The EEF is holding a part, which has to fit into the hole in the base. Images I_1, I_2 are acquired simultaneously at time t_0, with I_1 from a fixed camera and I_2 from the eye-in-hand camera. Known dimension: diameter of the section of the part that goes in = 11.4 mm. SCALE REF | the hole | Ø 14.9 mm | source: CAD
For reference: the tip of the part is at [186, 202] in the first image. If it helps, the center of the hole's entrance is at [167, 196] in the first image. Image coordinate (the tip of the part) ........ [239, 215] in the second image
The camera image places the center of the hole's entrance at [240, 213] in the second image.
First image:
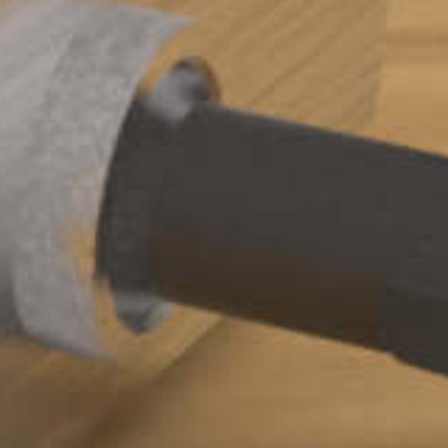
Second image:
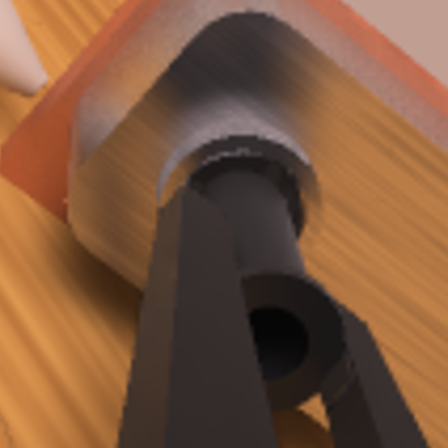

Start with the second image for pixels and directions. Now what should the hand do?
It's lined up and straight, so push it straight in.

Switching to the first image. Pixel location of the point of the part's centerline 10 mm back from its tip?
[351, 240]

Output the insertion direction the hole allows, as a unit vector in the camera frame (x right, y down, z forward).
[-0.91, -0.25, 0.33]

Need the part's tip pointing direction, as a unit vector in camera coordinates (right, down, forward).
[-0.91, -0.25, 0.33]

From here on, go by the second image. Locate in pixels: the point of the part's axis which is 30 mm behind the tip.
[265, 329]

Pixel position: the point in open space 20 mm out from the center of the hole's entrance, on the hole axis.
[256, 284]

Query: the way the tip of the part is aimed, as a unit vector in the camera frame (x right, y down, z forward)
[-0.04, -0.31, 0.95]

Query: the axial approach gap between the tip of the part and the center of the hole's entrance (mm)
1 mm

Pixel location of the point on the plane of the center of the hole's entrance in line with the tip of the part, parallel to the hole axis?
[238, 211]

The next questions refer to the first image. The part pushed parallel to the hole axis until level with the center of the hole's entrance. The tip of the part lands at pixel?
[164, 197]
